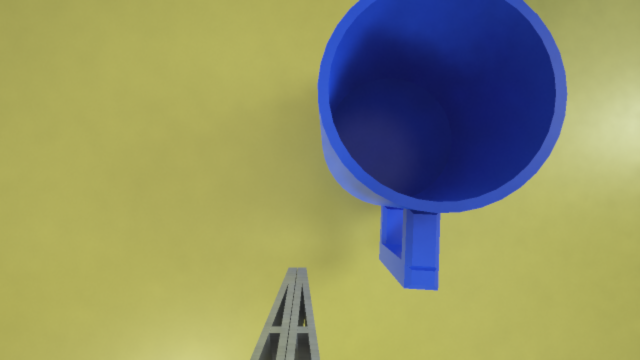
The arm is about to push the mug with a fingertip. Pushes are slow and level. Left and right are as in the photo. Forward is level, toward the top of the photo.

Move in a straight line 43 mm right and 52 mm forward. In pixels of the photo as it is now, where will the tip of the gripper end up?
(424, 130)

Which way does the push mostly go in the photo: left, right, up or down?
up

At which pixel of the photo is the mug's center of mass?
(402, 137)

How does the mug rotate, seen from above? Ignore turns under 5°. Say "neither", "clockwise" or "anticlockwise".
neither
